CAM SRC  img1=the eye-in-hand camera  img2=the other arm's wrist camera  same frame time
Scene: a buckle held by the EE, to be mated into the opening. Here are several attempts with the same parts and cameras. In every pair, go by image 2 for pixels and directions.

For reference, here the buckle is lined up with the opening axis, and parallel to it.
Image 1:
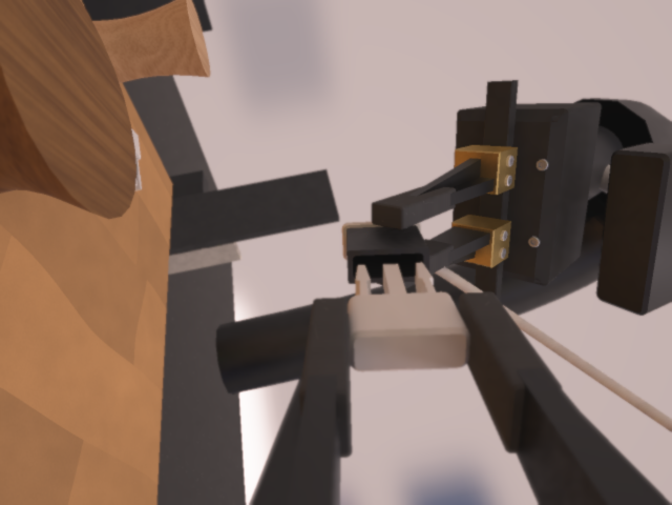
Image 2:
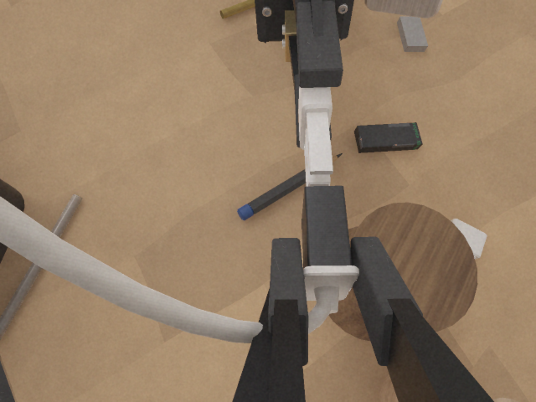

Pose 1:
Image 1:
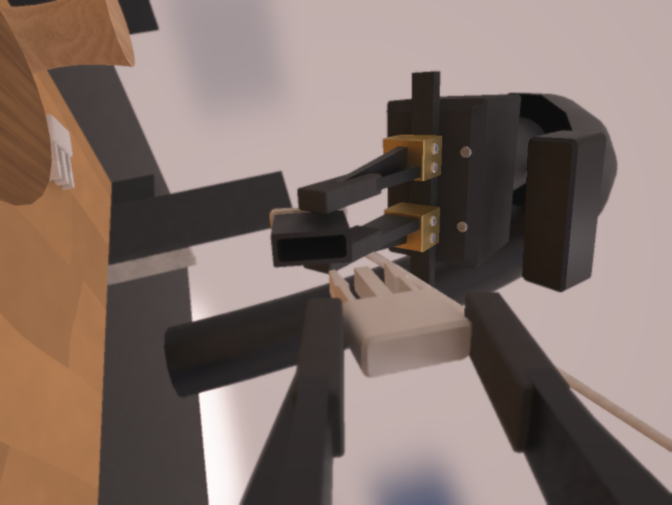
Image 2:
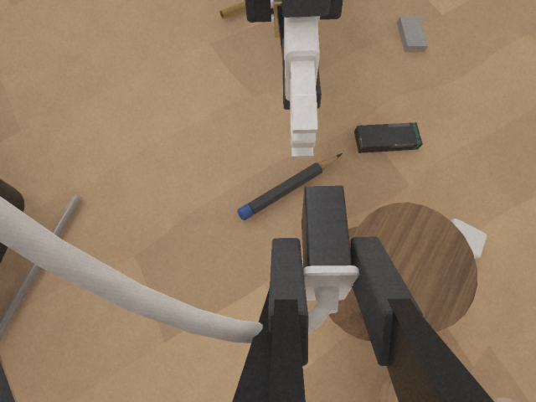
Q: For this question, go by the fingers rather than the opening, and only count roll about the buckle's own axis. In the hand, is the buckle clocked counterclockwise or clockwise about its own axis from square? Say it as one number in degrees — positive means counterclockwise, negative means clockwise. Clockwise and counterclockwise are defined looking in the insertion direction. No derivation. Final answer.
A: 0

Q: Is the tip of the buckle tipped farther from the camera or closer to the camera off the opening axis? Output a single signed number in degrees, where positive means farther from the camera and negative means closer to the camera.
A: 10

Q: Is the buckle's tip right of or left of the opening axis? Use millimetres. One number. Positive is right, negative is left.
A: -3.9

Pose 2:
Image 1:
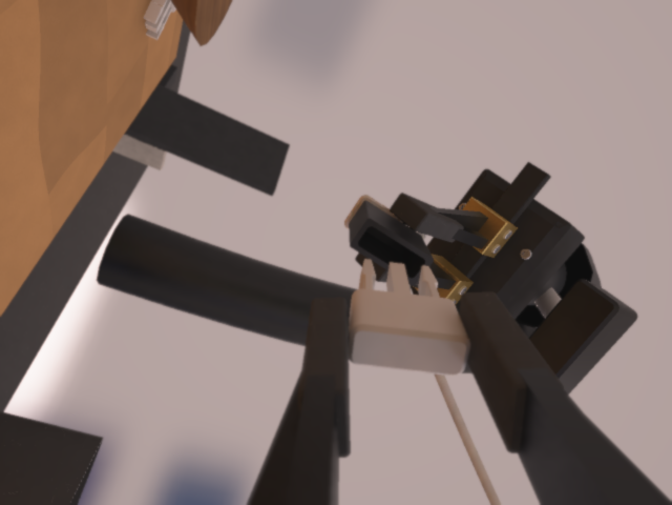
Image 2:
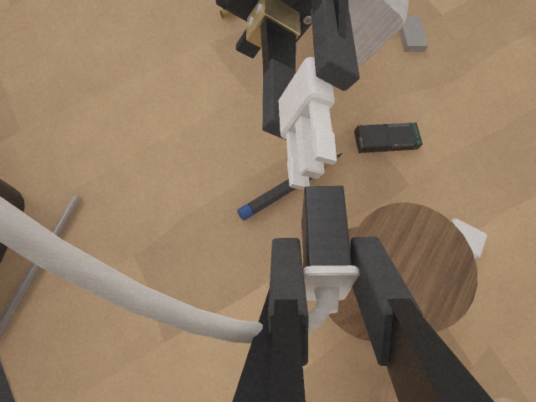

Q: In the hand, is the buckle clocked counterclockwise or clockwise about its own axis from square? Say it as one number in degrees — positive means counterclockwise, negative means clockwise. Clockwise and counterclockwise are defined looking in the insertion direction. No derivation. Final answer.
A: -9

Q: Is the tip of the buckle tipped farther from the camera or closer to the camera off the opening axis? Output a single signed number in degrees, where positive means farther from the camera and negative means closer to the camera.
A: -1

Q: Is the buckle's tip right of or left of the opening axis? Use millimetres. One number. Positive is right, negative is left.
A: -2.0

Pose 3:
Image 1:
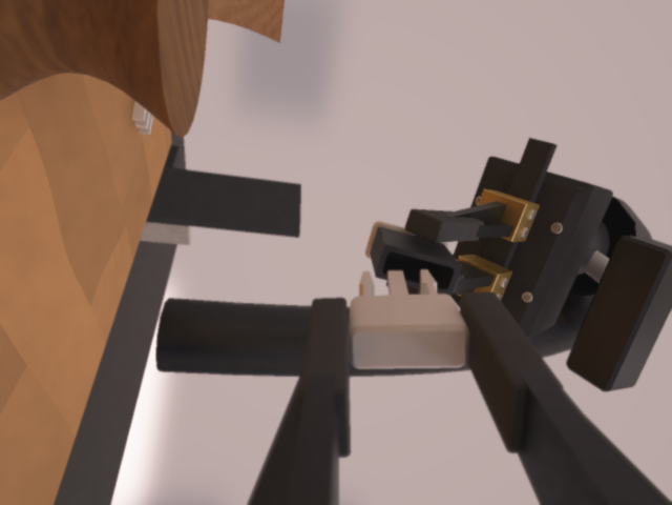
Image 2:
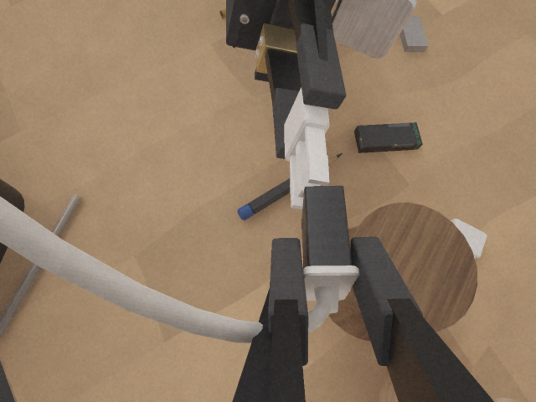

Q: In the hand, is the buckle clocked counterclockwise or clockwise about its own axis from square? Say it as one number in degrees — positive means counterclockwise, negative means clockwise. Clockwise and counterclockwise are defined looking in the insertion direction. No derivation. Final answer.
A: 0

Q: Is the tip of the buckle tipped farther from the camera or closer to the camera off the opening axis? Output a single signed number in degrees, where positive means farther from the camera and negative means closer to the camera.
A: -3

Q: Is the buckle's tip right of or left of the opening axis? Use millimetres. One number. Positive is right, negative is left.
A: -3.4

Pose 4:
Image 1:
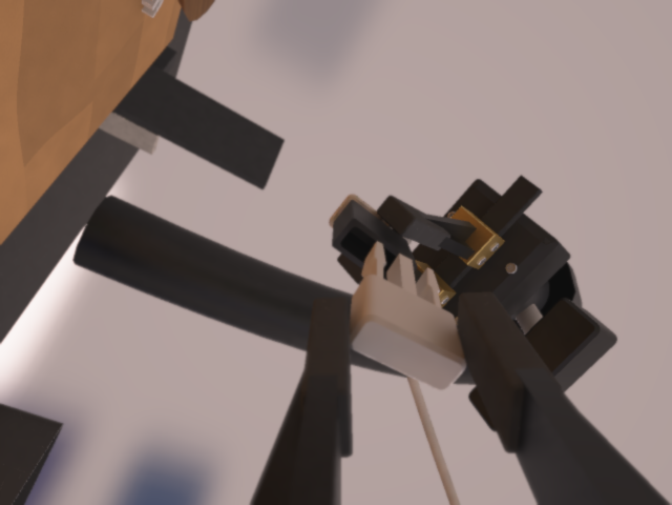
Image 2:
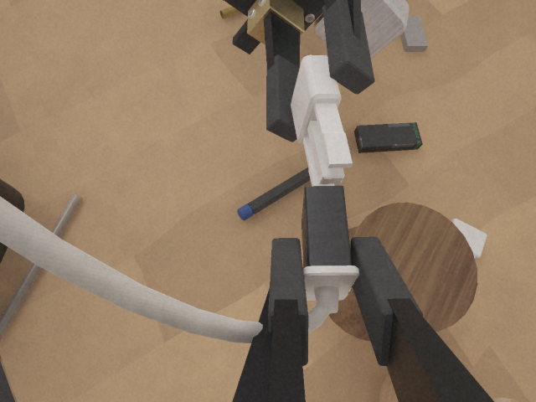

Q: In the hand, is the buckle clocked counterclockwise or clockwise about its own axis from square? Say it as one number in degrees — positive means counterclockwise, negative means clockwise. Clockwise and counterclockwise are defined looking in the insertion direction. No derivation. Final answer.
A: -30

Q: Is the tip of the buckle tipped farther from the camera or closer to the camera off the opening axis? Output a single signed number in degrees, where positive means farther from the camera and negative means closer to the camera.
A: 1

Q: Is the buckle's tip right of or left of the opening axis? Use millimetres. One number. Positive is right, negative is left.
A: 4.1
